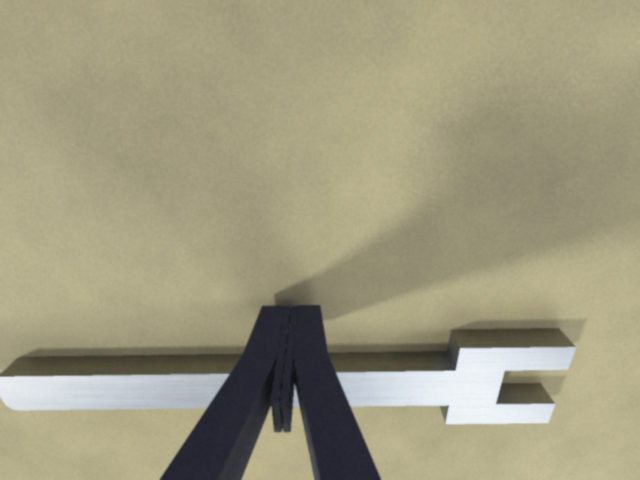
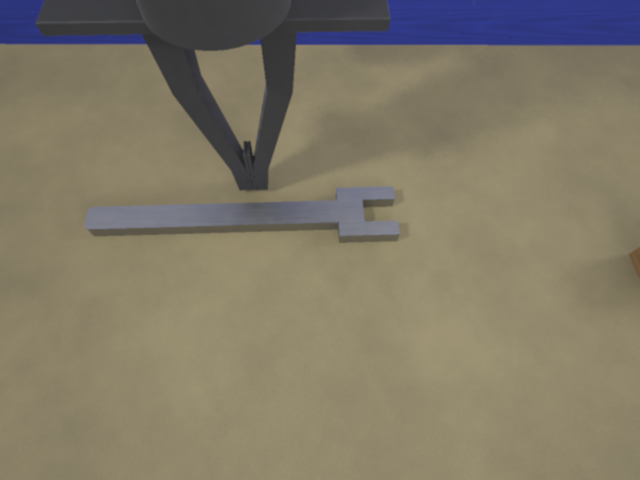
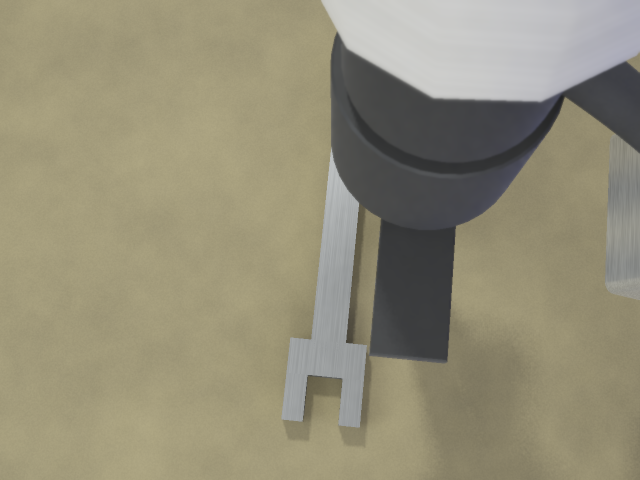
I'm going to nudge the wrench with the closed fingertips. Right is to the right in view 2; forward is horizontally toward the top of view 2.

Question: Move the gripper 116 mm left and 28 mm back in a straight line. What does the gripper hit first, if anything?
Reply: The wrench
